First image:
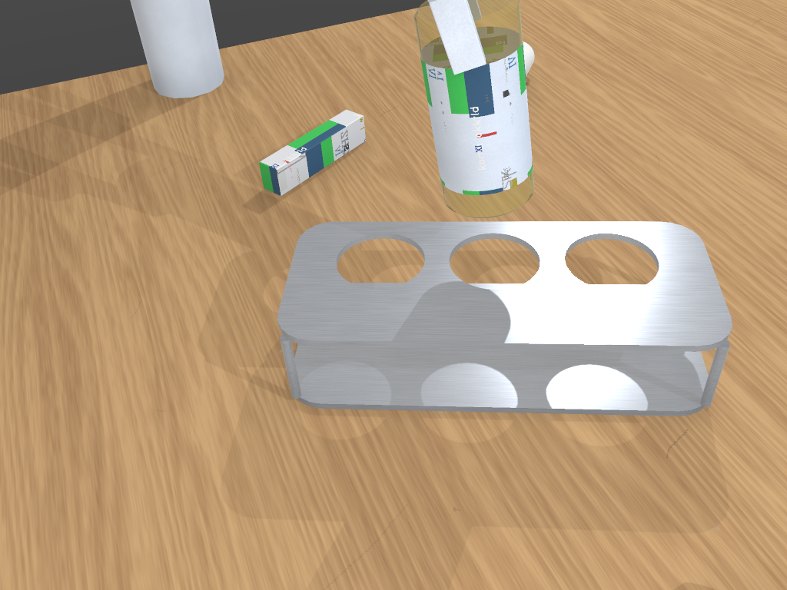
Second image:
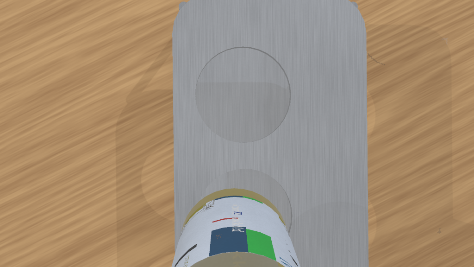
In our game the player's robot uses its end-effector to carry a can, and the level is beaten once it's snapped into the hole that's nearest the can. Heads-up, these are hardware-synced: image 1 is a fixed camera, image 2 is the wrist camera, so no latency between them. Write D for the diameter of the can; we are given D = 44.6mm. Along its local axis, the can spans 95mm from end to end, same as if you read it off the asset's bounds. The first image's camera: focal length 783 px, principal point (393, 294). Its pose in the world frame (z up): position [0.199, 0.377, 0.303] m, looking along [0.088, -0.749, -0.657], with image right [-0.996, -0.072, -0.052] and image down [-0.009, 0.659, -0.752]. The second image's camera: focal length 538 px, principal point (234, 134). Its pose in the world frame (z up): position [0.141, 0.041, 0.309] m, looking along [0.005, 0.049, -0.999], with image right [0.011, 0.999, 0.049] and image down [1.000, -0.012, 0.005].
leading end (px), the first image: (488, 195)
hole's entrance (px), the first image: (494, 260)
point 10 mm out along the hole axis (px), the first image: (495, 244)
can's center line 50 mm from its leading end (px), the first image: (477, 101)
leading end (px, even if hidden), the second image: (234, 239)
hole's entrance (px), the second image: (244, 216)
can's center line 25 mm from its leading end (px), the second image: (235, 261)
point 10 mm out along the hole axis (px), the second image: (246, 220)
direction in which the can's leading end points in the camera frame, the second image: [-0.01, -0.14, 0.99]
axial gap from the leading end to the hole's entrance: 35.6 mm
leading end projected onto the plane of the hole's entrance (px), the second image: (230, 224)
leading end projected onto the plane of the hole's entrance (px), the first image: (487, 252)

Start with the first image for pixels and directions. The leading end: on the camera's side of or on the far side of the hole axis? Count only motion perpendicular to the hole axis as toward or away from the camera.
far side

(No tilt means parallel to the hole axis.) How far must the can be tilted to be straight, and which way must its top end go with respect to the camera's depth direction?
2 degrees, top end toward the camera

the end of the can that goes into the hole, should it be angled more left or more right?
left

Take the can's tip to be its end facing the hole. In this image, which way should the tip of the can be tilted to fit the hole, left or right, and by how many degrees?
Left, 8 degrees

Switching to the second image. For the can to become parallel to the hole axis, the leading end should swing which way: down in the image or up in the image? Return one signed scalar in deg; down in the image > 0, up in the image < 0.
8
